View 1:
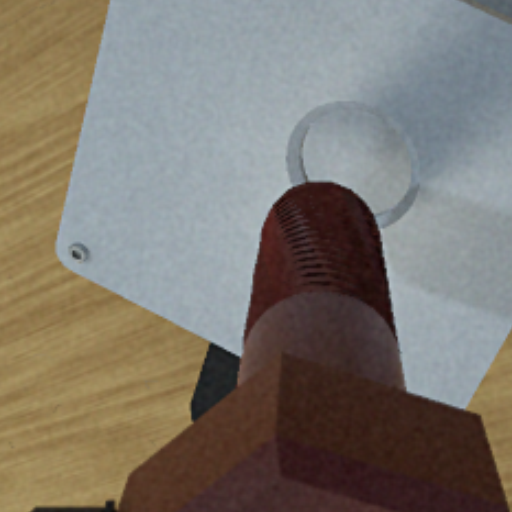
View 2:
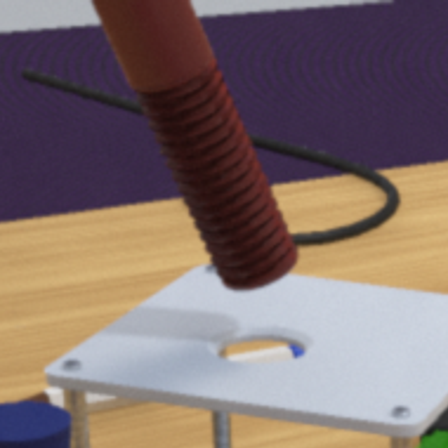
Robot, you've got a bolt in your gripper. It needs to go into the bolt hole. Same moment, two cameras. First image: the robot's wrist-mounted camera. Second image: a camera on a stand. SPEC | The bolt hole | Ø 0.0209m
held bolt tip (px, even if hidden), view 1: (320, 236)
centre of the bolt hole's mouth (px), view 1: (352, 168)
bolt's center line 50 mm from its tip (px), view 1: (321, 358)
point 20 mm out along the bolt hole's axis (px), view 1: (314, 216)
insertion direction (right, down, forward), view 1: [0.33, -0.49, 0.81]
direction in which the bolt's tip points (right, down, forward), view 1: [0.00, -0.36, 0.93]
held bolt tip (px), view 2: (260, 269)
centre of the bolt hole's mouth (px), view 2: (261, 344)
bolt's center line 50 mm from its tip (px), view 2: (175, 77)
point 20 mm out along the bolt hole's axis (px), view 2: (257, 262)
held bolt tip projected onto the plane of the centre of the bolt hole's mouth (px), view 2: (263, 336)
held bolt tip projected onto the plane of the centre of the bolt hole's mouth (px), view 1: (350, 196)
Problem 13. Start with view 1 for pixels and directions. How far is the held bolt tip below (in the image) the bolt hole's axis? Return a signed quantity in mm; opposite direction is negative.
5.5
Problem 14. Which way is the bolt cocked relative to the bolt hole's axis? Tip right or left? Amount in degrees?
left, 18.8°
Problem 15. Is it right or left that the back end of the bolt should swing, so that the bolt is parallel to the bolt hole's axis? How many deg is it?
left, 18.8°
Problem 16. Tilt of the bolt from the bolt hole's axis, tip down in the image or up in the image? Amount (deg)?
down, 10.1°
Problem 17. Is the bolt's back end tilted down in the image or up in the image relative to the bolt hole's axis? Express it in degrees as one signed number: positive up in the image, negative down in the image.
10.1
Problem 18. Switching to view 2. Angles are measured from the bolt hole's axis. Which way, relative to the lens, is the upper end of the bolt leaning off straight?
Toward the lens
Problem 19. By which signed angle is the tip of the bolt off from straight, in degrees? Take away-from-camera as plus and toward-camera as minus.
+9.1°
